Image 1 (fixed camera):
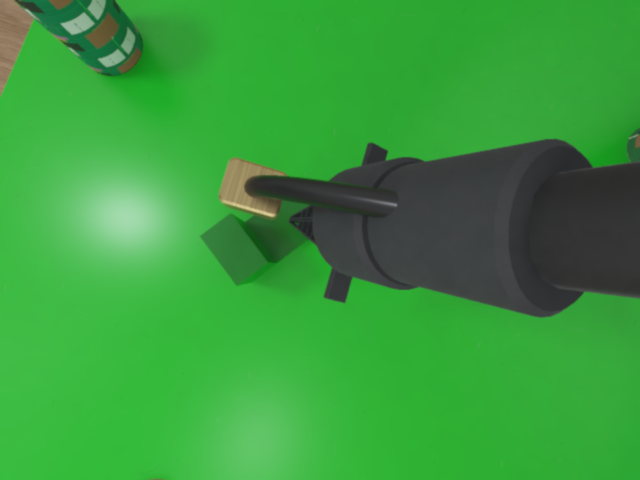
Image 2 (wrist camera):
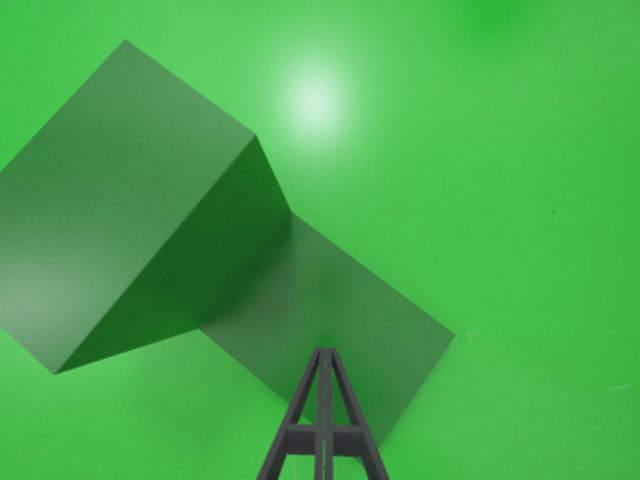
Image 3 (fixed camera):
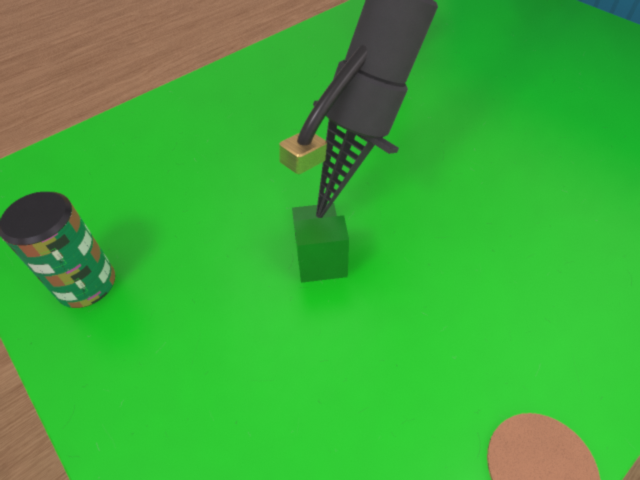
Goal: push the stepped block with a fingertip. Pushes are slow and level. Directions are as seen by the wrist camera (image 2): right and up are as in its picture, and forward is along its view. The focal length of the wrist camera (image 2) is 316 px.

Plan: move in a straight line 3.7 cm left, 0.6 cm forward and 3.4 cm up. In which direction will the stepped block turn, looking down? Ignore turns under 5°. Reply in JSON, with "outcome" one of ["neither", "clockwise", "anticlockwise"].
{"outcome": "neither"}

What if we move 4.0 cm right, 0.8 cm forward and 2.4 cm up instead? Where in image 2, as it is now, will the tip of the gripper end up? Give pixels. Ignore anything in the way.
(449, 269)

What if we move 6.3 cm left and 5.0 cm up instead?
(113, 185)

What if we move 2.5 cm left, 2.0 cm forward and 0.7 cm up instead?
(254, 315)

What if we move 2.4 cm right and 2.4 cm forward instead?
(389, 331)
